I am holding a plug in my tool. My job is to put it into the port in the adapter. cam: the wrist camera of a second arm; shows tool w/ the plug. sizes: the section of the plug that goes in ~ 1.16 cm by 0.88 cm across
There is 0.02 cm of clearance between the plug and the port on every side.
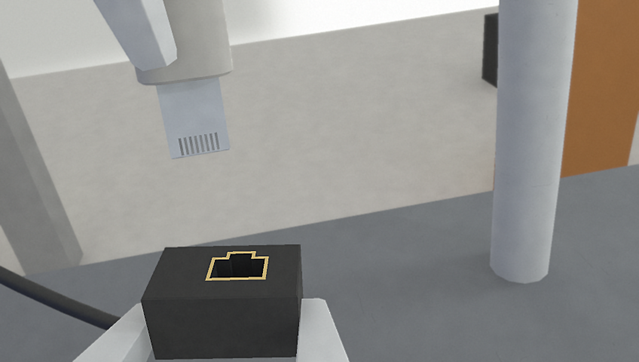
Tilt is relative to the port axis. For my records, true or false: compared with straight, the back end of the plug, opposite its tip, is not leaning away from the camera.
False
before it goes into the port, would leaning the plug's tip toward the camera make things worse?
yes
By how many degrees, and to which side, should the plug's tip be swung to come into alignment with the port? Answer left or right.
2 degrees, left
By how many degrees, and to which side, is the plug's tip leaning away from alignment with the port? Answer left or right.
2 degrees, right
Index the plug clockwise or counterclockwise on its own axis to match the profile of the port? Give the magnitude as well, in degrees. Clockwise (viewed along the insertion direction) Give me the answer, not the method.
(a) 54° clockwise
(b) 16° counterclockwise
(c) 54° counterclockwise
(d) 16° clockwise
d
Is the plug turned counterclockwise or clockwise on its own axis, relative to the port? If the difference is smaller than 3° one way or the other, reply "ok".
counterclockwise
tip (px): (200, 150)
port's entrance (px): (238, 268)
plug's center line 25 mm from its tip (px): (176, 22)
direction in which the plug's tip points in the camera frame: [0.09, 0.92, 0.37]
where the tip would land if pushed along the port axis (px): (218, 268)
